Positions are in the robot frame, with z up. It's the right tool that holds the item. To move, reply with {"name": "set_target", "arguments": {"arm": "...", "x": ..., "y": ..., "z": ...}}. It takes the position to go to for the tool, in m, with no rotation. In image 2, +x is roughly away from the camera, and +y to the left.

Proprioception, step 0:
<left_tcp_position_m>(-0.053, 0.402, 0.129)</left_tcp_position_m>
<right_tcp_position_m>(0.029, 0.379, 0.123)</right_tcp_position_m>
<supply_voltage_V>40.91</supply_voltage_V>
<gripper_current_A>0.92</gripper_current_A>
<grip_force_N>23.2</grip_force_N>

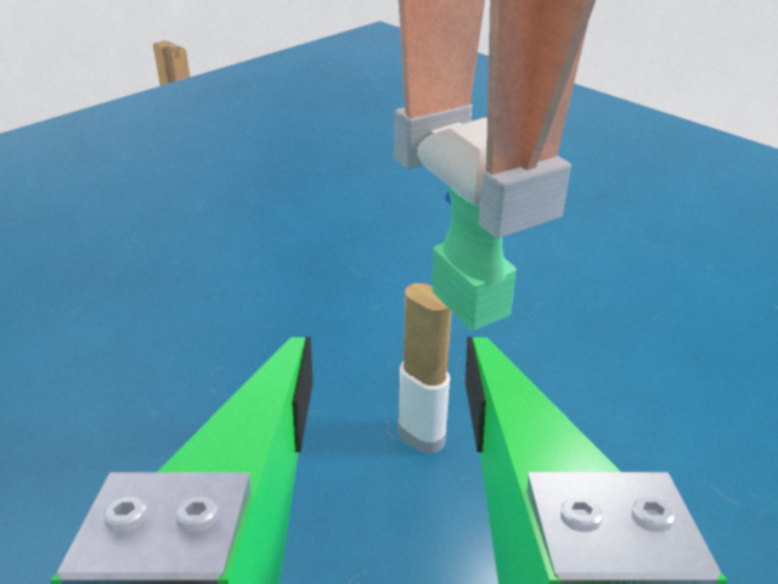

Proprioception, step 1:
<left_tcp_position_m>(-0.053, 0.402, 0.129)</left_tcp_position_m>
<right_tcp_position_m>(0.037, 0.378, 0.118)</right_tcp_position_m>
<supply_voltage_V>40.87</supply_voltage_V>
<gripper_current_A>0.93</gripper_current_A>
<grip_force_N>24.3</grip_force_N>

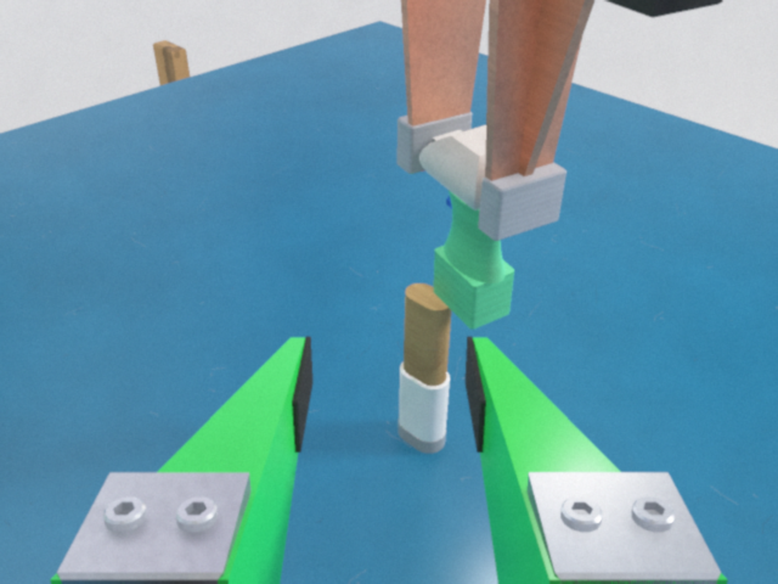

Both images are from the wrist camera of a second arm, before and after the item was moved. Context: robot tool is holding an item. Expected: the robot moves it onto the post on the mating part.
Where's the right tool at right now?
(0.037, 0.378, 0.118)
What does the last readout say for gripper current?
0.93 A
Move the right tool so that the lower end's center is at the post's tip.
{"name": "set_target", "arguments": {"arm": "right", "x": 0.042, "y": 0.392, "z": 0.117}}
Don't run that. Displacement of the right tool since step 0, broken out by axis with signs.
(0.008, -0.001, -0.005)
